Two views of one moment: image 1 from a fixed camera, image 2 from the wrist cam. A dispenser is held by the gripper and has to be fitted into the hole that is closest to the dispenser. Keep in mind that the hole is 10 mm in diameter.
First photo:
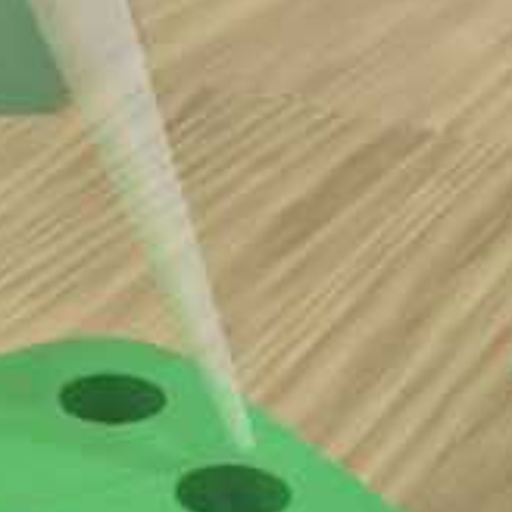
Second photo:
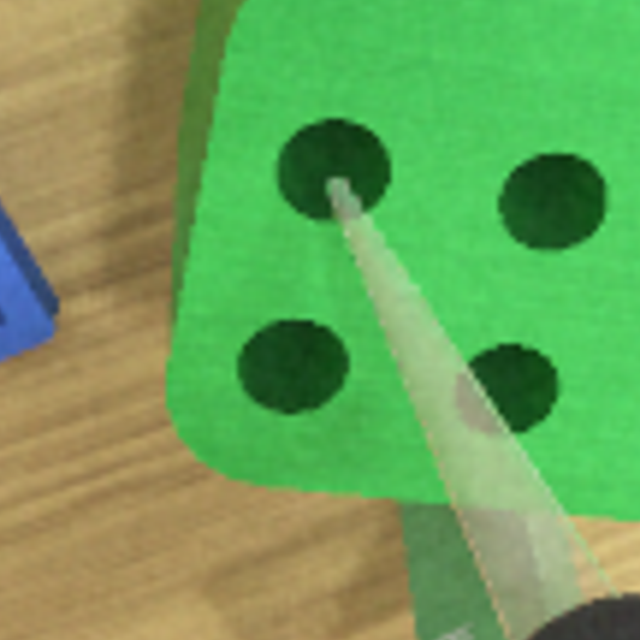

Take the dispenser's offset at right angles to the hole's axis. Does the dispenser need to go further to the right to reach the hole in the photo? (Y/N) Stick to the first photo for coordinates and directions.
N
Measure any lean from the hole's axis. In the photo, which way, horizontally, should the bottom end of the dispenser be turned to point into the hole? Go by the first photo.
Left
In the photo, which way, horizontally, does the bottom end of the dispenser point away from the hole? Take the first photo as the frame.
Right
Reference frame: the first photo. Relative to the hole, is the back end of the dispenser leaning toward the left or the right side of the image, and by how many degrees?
Toward the left side, 20 degrees
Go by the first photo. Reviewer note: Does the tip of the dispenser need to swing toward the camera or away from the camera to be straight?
The tip needs to swing 2° toward the camera.
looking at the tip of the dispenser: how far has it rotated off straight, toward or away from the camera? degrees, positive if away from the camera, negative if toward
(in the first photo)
+2°
